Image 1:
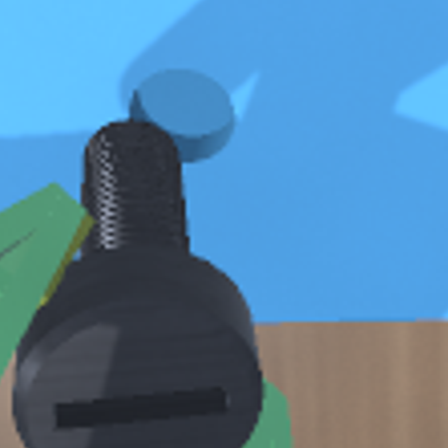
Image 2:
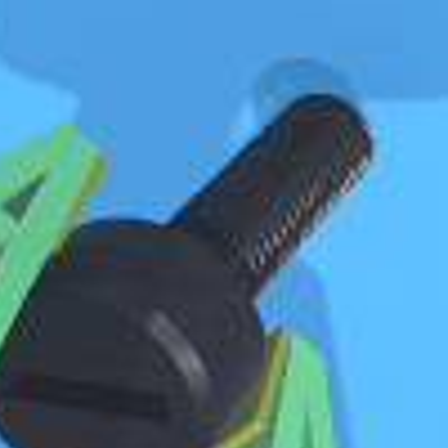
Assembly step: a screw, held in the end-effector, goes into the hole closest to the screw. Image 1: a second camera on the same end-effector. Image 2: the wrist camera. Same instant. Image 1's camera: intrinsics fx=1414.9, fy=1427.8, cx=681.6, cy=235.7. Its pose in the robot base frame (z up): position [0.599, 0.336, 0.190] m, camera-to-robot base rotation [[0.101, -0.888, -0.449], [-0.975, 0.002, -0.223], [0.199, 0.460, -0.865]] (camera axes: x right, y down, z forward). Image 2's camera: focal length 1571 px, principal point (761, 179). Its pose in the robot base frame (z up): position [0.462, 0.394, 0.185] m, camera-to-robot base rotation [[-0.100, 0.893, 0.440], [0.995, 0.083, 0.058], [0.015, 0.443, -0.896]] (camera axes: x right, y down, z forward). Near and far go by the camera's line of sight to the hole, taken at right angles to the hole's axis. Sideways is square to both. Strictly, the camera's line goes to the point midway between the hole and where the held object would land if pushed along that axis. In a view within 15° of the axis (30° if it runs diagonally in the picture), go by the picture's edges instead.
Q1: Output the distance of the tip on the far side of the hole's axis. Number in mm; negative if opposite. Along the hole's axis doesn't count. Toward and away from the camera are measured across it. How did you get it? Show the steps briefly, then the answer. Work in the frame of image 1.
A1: Image 1: tip at (131, 159), hole at (182, 116)
Image 2: tip at (328, 137), hole at (306, 108)
Let g be the gap along the axis, d the offset away from image 1's camera, and s the offset to the right in image 1
s ≈ -3.8 mm
In image 1 it looks 5.9 mm out along the axis: 0.4 g + 0.92 d + 0.03 s = 5.9
In image 2 it looks 1.4 mm out along the axis: 0.47 g - 0.87 d + 0.16 s = 1.4
Solving: g = 9.1 mm, d = 2.6 mm
=> 2.6
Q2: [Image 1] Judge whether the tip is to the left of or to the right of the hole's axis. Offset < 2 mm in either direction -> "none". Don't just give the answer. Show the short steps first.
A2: Tip at (131, 159), hole at (182, 116)
Gap along the axis ≈ 9.1 mm
Pushed straight in, it lands at (142, 125)
Its miss has a component of 35.7 px left
Scale that way ≈ 9.44 px/mm
Offset = 35.7 / 9.44 = 3.8 mm
=> Left
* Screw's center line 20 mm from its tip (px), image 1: (135, 247)
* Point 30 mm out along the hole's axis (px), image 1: (149, 239)
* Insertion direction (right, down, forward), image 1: [-0.20, -0.46, 0.87]
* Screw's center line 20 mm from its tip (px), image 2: (242, 227)
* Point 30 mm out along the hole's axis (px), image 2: (222, 245)
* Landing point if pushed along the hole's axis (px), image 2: (348, 100)
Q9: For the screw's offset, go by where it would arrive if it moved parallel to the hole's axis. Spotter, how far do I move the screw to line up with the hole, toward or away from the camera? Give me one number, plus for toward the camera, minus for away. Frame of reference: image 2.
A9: -3.1 mm
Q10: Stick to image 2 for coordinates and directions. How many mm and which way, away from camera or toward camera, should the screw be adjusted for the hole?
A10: 3.1 mm away from the camera.
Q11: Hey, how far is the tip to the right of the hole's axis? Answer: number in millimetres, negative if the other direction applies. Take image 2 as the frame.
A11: 3.3
